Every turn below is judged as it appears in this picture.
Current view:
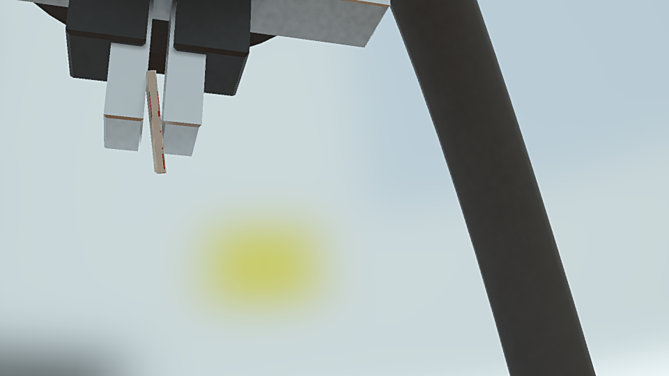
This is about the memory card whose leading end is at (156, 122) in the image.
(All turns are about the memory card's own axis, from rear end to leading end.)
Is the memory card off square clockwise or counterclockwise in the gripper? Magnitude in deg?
11° counterclockwise
